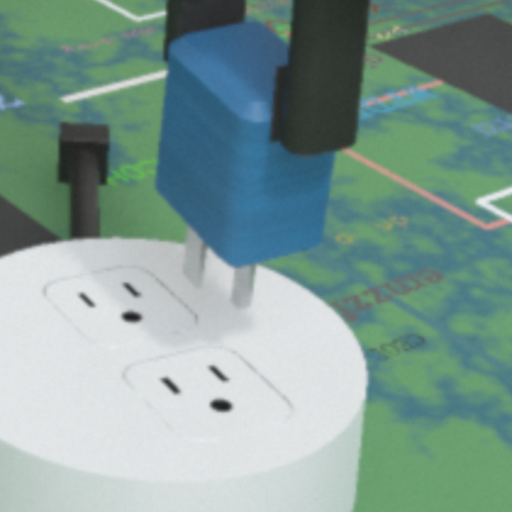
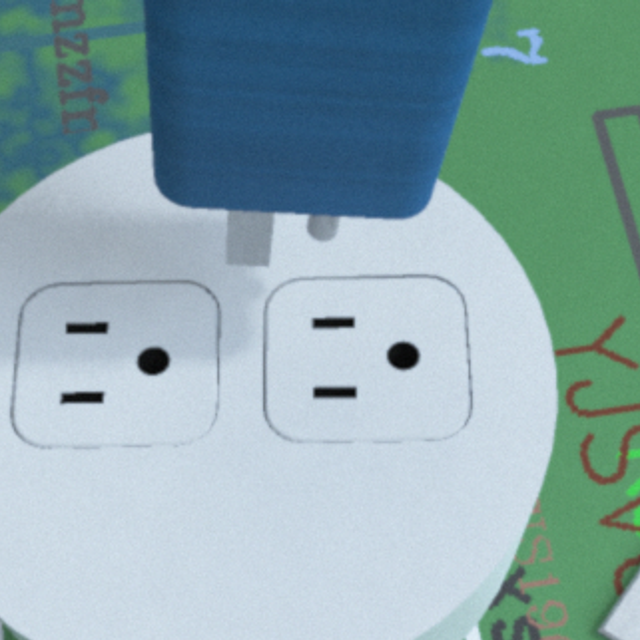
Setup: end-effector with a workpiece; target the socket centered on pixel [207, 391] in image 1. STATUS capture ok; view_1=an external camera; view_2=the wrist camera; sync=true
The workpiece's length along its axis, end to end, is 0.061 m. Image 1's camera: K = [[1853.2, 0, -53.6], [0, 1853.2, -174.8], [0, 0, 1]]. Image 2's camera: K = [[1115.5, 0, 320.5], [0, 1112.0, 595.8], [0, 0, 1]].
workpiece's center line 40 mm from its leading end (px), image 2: (307, 14)
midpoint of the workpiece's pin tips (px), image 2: (282, 227)
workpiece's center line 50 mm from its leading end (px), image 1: (250, 103)
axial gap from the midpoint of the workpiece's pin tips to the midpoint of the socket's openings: 17 mm
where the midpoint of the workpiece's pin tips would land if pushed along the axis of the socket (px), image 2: (288, 294)
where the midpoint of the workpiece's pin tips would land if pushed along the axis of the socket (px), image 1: (222, 352)
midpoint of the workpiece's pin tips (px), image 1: (227, 288)
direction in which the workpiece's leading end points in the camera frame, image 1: [-0.04, 0.91, 0.40]
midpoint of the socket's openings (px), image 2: (366, 356)
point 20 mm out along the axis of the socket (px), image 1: (213, 313)

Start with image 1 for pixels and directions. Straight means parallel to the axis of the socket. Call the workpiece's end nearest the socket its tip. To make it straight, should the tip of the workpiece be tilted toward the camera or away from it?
The tip should be tilted 7° toward the camera.

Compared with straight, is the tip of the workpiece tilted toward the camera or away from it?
The tip is tilted 7° away from the camera.

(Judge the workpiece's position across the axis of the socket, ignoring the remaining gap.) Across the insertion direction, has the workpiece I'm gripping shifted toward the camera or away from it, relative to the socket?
It has shifted away from the camera.

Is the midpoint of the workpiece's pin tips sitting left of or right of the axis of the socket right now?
right

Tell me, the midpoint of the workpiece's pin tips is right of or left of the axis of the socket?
right
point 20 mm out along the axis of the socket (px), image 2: (368, 281)
